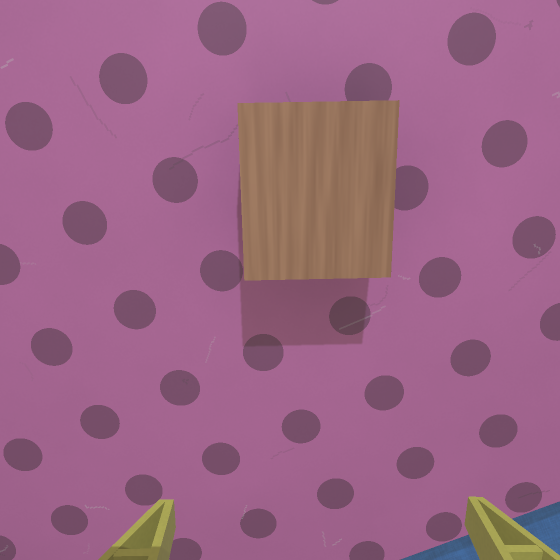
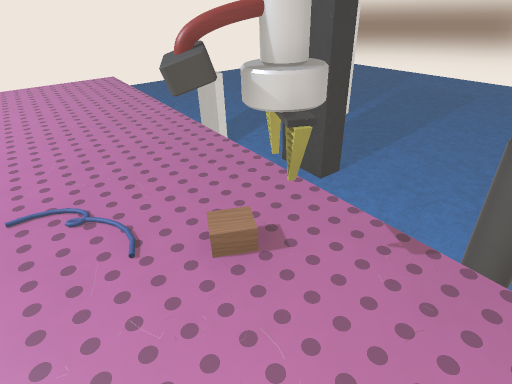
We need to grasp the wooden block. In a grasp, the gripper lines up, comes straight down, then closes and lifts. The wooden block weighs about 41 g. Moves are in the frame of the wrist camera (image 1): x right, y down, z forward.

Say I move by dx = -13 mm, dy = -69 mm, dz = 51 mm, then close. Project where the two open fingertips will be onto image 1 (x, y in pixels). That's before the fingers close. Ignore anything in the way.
(168, 212) and (364, 211)

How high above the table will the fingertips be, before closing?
21 mm

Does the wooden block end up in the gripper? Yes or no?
No
